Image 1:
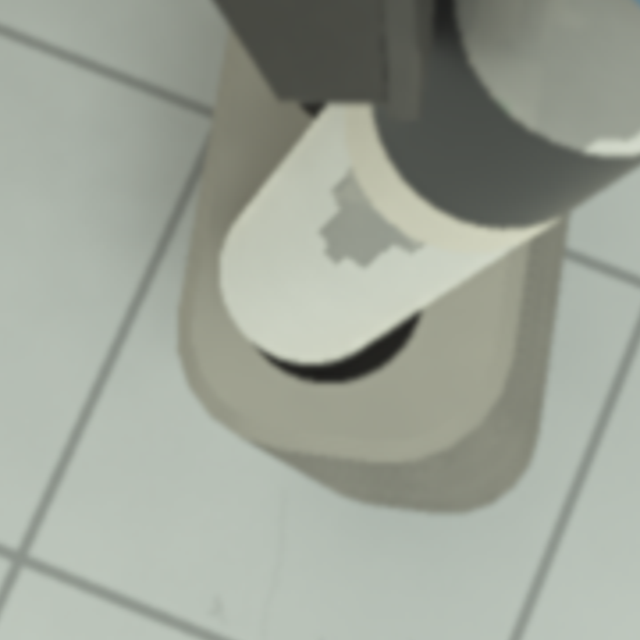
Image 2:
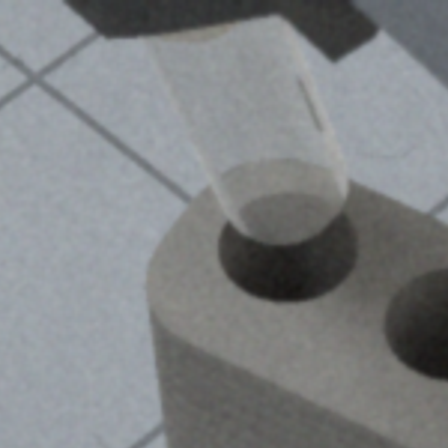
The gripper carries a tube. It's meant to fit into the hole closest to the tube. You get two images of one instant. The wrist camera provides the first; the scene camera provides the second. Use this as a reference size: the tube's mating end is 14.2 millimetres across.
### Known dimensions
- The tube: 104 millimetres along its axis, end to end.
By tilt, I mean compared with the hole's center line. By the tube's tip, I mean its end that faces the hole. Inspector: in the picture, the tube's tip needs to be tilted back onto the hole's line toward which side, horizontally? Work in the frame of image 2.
Left

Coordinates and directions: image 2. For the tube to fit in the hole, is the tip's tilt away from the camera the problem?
Yes

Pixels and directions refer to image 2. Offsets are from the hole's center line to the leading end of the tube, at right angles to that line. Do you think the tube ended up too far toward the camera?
No

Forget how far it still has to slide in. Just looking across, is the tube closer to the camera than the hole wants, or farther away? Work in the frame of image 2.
farther away
